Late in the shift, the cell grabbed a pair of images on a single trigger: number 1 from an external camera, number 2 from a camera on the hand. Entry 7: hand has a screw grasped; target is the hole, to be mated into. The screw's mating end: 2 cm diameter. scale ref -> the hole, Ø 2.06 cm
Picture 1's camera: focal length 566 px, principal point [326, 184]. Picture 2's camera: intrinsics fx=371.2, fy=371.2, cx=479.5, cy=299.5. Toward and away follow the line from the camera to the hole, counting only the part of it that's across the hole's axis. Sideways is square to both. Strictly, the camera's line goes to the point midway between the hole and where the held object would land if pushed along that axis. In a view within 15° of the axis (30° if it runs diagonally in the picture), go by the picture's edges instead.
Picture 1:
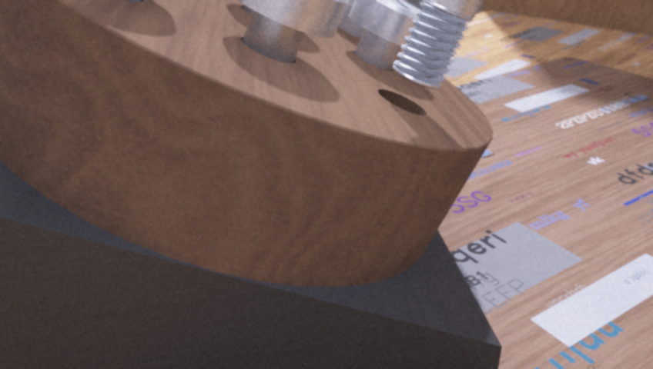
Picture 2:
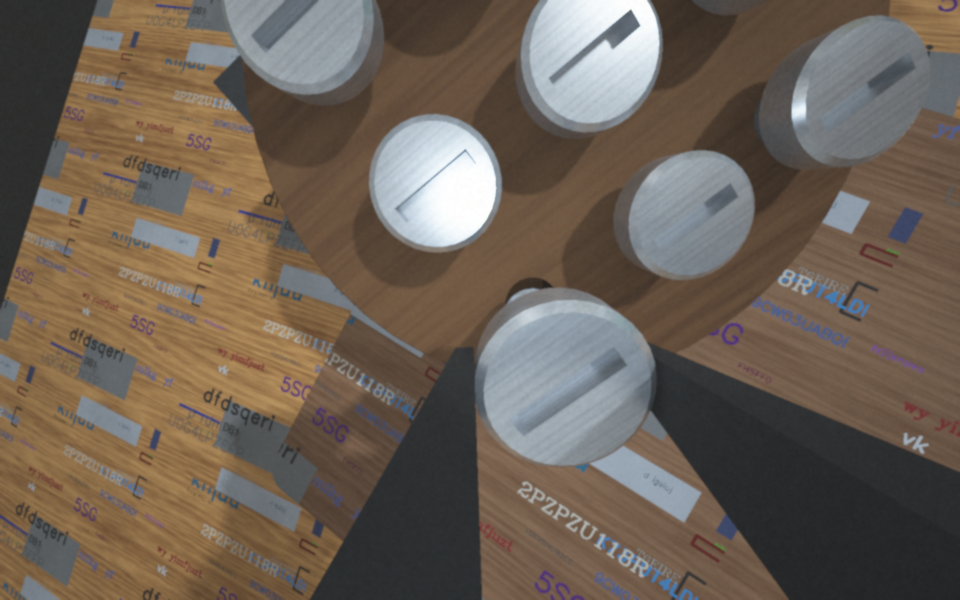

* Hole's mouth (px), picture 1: [402, 102]
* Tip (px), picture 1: [415, 78]
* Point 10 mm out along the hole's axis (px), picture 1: [414, 78]
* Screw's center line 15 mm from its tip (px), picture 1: [433, 39]
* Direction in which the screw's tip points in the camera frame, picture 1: [-0.35, 0.84, 0.42]
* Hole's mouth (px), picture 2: [531, 303]
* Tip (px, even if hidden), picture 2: [530, 314]
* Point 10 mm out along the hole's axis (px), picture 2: [536, 310]
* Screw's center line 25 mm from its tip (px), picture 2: [541, 337]
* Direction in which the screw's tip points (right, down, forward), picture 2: [0.01, -0.23, 0.97]
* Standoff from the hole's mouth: 10.8 mm
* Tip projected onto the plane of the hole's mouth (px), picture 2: [526, 306]
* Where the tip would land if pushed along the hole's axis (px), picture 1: [402, 103]

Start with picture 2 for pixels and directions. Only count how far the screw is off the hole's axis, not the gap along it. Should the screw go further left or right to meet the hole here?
right

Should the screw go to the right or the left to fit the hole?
It should go to the right.

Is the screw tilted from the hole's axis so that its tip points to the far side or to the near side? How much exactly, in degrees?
3° to the far side

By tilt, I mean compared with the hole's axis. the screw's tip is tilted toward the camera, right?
no
